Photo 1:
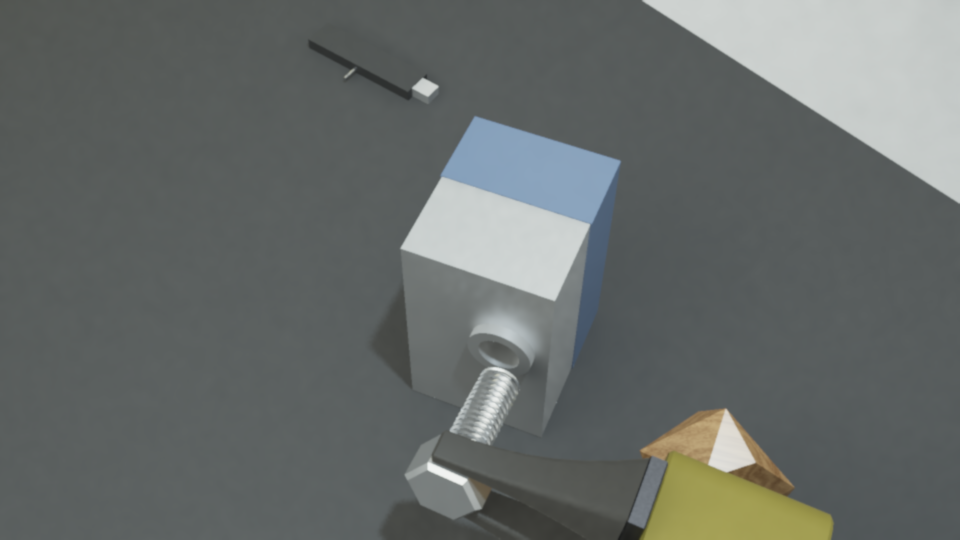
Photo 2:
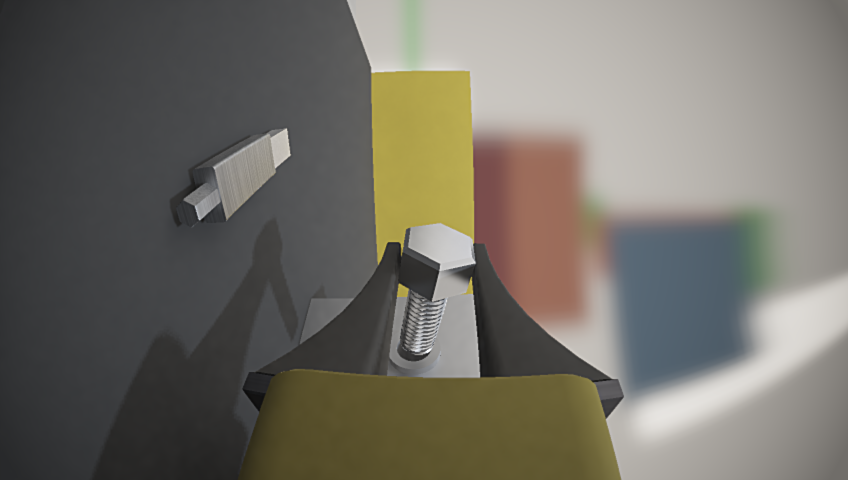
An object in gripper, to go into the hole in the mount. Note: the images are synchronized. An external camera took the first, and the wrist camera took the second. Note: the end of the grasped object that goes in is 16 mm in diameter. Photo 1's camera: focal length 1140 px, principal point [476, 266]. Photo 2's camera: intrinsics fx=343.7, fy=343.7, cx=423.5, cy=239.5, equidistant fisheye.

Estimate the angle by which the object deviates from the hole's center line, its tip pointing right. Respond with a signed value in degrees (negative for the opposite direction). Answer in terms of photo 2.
-10

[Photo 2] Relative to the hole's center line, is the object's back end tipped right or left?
right

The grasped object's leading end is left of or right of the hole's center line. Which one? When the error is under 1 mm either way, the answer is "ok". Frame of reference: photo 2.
right

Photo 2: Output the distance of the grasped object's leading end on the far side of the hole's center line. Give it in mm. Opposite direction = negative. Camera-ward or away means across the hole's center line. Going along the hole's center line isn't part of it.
-5.4

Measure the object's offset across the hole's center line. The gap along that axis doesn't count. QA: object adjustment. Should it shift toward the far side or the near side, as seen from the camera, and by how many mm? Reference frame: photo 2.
Far side, 5.4 mm
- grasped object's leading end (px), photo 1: [500, 381]
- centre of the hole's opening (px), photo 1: [498, 354]
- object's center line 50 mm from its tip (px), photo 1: [447, 483]
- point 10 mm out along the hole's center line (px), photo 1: [488, 375]
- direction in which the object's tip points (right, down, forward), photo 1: [0.38, -0.63, 0.68]
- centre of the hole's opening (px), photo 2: [413, 347]
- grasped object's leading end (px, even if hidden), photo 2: [416, 341]
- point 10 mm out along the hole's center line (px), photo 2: [413, 334]
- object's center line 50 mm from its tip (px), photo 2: [437, 253]
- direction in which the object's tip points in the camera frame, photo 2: [-0.16, 0.82, 0.55]
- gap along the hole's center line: 11.3 mm
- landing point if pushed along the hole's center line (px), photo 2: [417, 356]
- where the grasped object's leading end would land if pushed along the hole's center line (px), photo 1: [512, 357]

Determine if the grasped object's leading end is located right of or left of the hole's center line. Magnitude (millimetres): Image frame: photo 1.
right, 5.0 mm

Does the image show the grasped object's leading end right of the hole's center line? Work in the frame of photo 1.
yes
